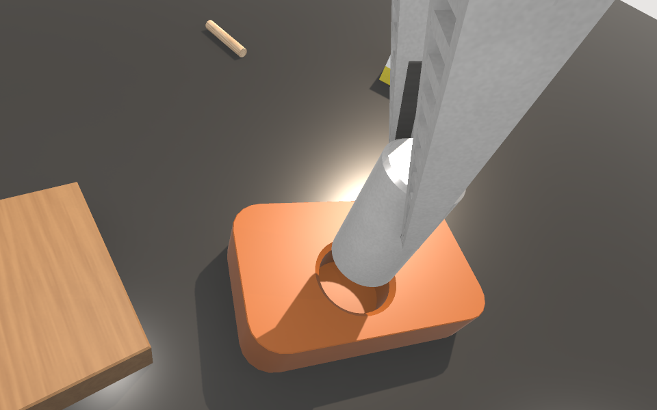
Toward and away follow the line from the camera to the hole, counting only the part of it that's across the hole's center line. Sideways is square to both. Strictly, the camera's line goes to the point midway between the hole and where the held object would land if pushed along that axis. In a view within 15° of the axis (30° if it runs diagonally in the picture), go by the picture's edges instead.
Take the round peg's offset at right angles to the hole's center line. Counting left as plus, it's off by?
1.8 mm
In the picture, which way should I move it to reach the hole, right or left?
right
